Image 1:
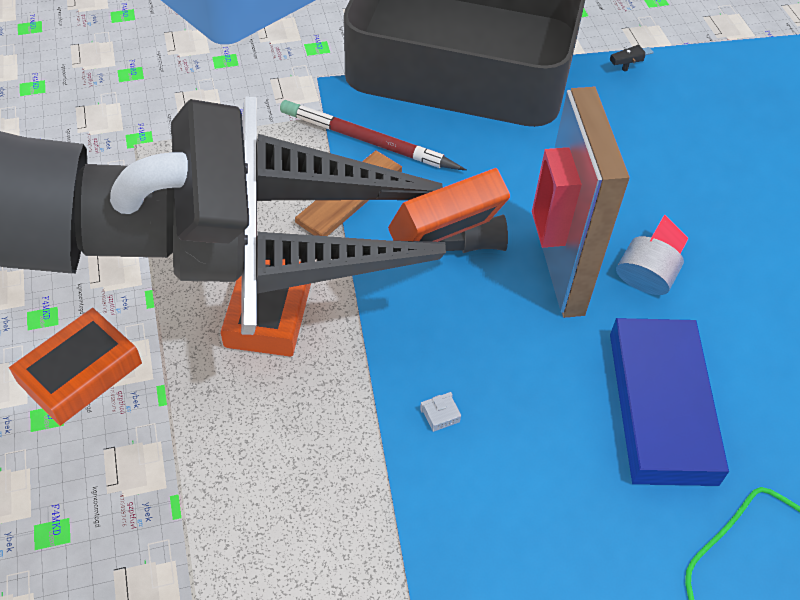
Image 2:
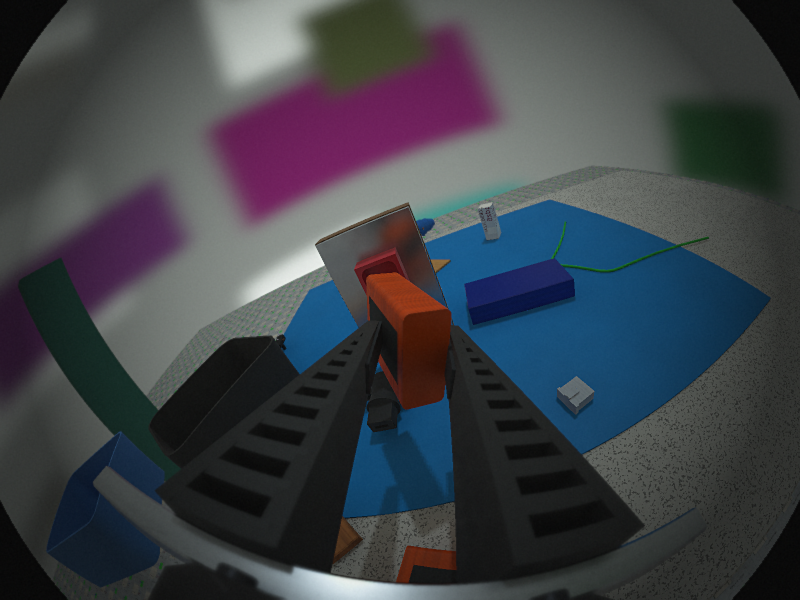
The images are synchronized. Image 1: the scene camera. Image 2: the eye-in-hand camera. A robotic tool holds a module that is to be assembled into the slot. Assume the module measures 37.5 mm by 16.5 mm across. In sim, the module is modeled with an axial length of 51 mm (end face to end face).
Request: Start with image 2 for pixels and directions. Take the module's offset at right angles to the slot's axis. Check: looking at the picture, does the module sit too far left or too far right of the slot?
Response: Too far left
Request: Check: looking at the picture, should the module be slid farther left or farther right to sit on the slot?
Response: Farther right
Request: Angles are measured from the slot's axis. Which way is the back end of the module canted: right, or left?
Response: It's canted right.
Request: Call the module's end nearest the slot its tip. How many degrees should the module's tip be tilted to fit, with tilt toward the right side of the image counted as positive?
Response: 18.1°
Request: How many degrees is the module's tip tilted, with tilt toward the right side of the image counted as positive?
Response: -18.1°
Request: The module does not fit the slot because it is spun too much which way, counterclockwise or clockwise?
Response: clockwise
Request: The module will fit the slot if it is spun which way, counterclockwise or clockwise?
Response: counterclockwise
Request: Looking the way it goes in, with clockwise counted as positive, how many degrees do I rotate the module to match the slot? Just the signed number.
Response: -23.1
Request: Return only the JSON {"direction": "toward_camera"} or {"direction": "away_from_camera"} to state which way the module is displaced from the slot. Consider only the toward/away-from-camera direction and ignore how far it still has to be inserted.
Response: {"direction": "toward_camera"}
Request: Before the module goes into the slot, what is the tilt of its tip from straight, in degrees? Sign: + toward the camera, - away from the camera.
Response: -9.6°
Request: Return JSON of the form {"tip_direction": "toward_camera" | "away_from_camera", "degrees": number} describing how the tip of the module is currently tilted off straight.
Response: {"tip_direction": "away_from_camera", "degrees": 9.6}
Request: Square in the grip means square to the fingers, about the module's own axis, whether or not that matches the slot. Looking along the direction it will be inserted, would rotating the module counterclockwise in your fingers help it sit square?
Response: No
